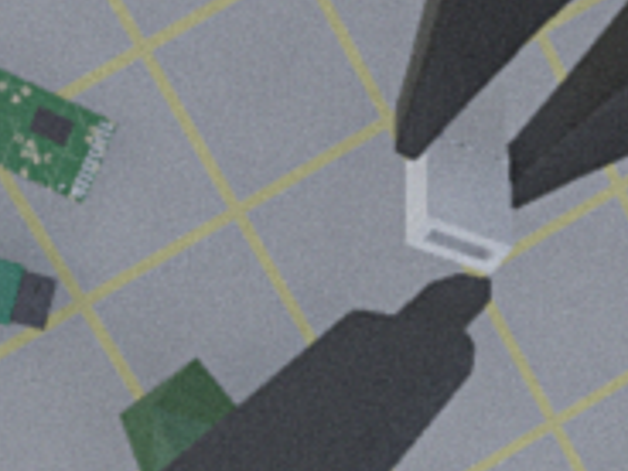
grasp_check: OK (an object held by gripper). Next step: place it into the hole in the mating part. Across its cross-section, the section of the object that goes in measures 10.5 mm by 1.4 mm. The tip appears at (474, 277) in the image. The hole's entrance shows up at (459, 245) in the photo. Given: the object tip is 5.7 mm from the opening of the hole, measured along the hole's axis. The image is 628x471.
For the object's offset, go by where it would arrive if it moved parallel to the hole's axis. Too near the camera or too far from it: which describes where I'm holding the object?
Too far from it.
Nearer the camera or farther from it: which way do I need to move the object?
Nearer the camera.
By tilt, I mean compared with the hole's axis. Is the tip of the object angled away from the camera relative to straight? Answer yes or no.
yes
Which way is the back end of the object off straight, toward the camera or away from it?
Toward the camera, by 32°.
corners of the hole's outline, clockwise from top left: (432, 228), (495, 251), (486, 262), (423, 240)
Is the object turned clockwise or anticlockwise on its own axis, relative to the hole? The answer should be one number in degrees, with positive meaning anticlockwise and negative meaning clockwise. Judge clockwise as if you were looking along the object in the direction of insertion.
28
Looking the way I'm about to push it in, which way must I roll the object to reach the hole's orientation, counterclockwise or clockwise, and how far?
Clockwise, 28°.
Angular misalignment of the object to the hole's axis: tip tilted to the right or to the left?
right
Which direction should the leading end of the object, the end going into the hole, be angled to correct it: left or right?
left
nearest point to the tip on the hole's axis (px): (460, 271)
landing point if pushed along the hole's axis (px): (473, 251)
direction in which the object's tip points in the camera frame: [0.42, -0.41, 0.81]
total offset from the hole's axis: 3 mm
